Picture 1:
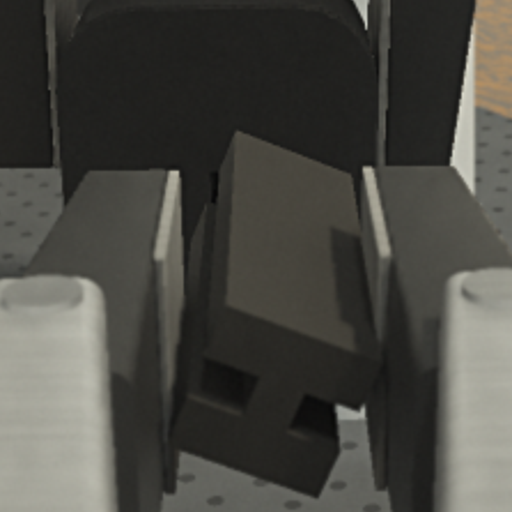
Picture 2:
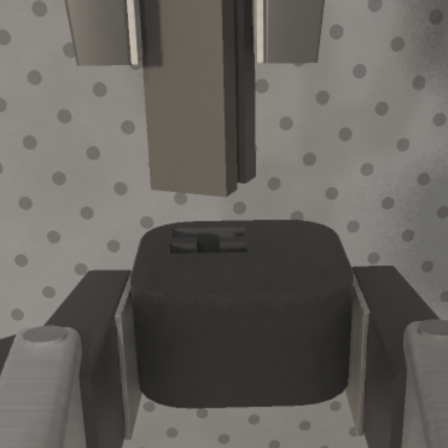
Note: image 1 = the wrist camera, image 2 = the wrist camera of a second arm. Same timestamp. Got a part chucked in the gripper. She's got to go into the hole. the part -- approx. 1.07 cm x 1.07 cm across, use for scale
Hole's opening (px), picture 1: [271, 227]
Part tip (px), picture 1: [270, 207]
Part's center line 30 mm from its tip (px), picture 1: [272, 354]
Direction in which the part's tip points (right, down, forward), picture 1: [0.00, -0.39, 0.92]
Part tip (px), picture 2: [204, 183]
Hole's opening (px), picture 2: [207, 239]
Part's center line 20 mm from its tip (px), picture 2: [198, 22]
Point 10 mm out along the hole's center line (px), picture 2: [205, 171]
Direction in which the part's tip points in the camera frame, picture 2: [0.01, 0.89, 0.45]
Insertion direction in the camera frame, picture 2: [0.01, 0.89, 0.45]
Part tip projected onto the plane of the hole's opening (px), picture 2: [207, 252]
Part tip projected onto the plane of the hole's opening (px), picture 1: [270, 171]
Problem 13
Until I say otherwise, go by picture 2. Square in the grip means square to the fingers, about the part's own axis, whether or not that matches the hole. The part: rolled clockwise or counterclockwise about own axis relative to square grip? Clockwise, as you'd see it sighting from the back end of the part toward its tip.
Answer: Clockwise
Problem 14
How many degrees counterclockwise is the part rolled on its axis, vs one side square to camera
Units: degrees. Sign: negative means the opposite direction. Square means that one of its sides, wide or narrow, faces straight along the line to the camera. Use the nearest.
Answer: -24
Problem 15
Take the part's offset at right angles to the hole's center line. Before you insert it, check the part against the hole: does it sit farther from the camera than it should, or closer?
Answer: Closer
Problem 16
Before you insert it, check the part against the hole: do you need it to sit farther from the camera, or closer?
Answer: Farther
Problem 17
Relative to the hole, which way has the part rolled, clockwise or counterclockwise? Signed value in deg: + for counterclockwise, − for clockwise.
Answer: -23
